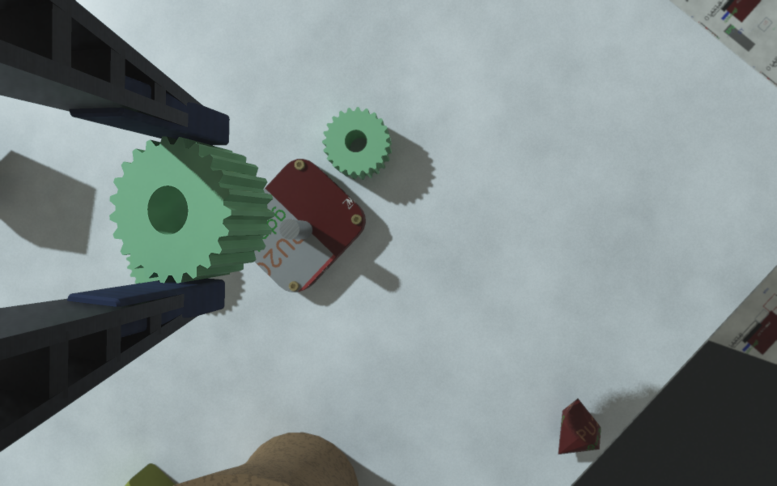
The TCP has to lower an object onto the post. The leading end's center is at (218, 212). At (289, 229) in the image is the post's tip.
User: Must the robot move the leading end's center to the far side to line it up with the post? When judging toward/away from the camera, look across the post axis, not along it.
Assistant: Yes
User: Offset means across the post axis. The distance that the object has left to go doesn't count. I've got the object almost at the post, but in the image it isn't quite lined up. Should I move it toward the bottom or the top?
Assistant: bottom
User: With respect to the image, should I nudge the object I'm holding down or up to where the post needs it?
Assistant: down
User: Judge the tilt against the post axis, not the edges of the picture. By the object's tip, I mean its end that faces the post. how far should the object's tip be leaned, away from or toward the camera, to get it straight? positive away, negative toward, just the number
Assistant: +11.8°
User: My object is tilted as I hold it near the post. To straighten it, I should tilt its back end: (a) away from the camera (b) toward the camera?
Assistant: b
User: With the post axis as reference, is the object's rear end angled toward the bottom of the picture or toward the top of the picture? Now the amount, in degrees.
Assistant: Down, 2.6 degrees
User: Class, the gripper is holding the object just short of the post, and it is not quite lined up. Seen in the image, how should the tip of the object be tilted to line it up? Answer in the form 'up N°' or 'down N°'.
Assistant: down 2.6°
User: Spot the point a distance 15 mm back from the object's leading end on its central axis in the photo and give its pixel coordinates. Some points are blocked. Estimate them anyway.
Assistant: (176, 210)
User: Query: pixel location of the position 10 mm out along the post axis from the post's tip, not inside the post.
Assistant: (282, 228)
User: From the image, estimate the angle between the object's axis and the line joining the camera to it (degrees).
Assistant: 36.6 degrees
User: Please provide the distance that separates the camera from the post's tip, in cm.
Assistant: 20.9 cm
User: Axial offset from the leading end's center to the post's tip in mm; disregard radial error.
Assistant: 86 mm
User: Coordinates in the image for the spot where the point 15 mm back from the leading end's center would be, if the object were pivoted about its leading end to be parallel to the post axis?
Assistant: (189, 208)
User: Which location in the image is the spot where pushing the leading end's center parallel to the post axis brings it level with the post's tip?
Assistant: (302, 223)
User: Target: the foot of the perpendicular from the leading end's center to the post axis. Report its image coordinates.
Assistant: (196, 222)
